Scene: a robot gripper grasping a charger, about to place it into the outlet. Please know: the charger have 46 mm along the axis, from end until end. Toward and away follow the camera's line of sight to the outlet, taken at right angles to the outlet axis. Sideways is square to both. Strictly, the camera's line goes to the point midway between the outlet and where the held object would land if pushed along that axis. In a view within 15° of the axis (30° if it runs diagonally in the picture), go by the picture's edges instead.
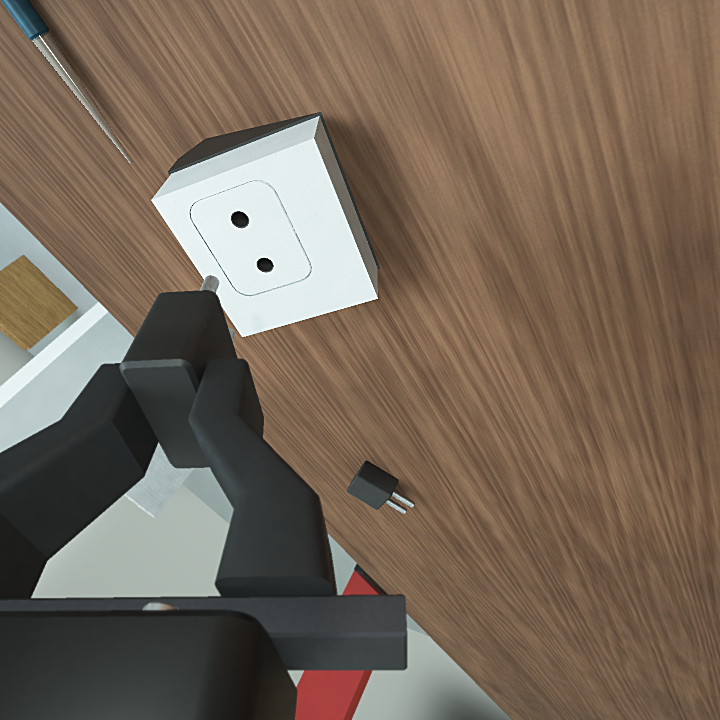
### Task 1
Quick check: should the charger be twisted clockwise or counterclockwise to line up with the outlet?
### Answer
counterclockwise
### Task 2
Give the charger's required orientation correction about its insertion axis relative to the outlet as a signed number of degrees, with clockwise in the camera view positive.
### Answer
-16°
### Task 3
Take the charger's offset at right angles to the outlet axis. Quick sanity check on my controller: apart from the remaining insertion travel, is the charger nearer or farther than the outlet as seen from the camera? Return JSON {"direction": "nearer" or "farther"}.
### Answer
{"direction": "farther"}
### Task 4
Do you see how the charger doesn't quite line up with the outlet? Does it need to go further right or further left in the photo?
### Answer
It needs to go further right.
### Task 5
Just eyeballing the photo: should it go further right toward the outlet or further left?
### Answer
It should go further right.
